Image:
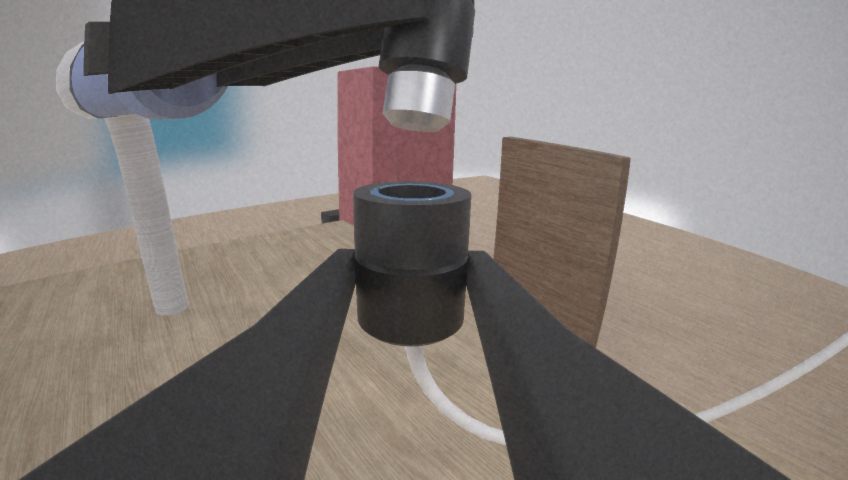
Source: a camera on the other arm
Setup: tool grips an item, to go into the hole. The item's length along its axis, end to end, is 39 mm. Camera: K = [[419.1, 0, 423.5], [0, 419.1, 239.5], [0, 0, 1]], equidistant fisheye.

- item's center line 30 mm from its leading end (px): (431, 13)
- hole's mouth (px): (412, 191)
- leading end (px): (414, 127)
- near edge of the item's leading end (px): (415, 123)
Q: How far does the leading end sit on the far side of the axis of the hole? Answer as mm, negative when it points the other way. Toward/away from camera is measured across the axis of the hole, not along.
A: -1.7
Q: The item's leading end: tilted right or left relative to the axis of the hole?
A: left
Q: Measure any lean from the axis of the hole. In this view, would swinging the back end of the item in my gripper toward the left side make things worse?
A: No
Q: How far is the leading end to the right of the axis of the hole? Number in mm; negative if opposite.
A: 0.4
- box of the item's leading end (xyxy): [391, 122, 438, 132]
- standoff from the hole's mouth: 16.0 mm
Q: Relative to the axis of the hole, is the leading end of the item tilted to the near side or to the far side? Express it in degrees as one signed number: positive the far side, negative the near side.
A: -12
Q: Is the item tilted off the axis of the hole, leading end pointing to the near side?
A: yes
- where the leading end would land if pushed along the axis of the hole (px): (413, 192)
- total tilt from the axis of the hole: 14 degrees
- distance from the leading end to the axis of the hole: 1.8 mm
